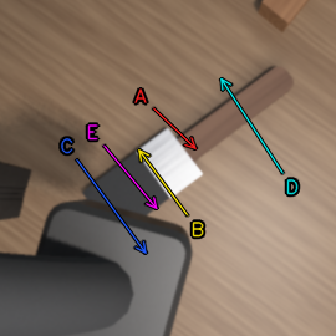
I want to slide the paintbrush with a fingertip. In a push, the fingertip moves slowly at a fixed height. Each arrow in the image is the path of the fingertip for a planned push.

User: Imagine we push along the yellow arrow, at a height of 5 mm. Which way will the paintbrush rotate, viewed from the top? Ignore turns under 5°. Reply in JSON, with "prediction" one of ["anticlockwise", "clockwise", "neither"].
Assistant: {"prediction": "clockwise"}
